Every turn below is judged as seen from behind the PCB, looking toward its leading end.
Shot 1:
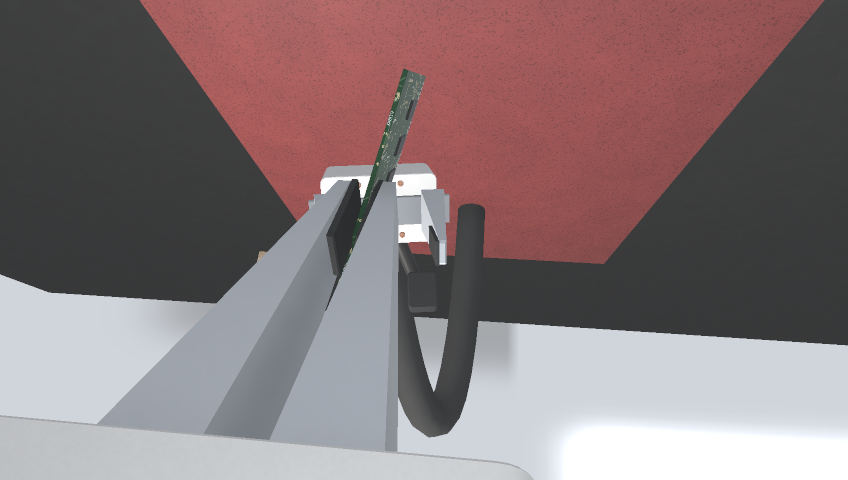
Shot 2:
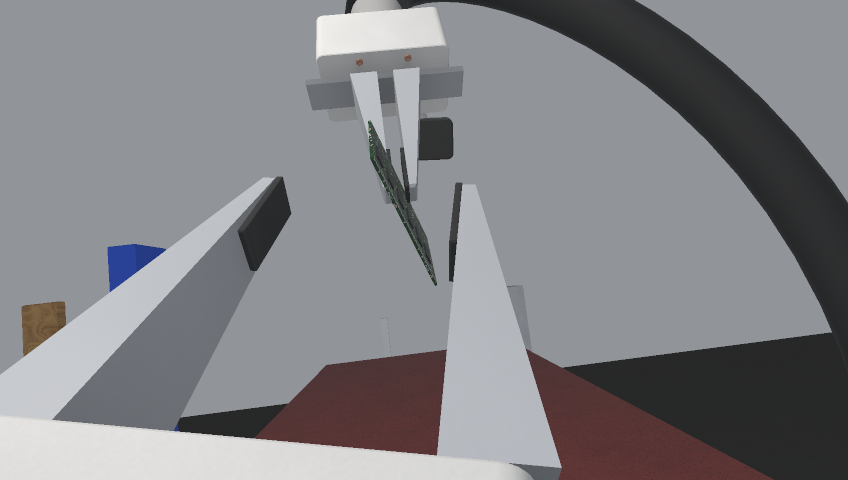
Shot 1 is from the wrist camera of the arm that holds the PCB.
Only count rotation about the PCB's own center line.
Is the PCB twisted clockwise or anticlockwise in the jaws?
Clockwise
